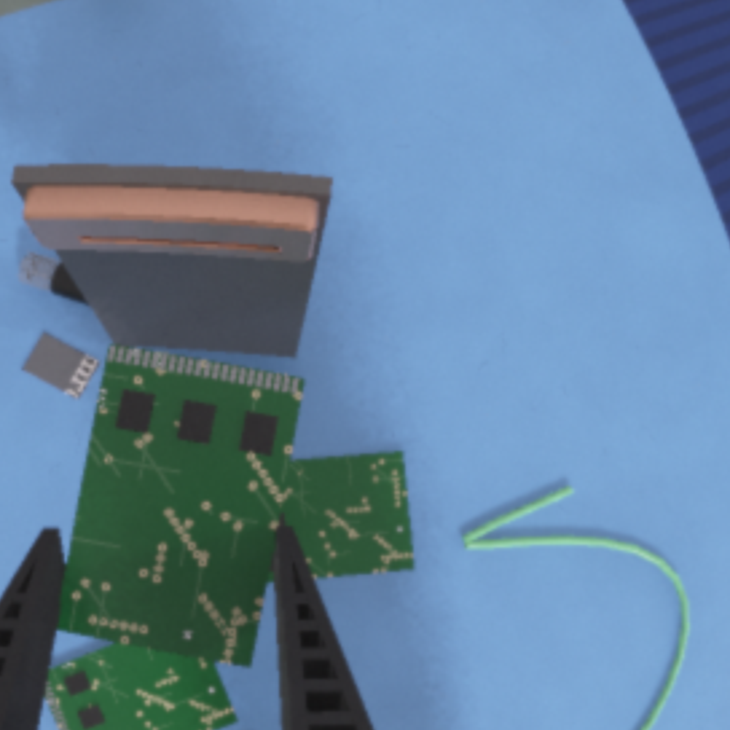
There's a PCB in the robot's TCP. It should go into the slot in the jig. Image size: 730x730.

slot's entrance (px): (178, 243)
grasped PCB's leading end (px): (206, 360)
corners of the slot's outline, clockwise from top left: (80, 237), (279, 247), (278, 251), (82, 241)
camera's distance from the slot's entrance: 18.9 cm
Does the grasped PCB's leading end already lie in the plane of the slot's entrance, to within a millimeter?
no
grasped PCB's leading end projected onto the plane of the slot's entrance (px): (217, 249)
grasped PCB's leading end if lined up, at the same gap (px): (166, 354)
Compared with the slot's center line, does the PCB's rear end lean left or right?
left
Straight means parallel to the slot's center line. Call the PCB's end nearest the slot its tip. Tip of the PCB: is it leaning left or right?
Right.
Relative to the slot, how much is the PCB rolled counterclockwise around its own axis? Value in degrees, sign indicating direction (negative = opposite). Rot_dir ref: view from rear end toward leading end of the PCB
-2
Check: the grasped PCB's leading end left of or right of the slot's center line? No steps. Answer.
right
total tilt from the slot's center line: 6 degrees
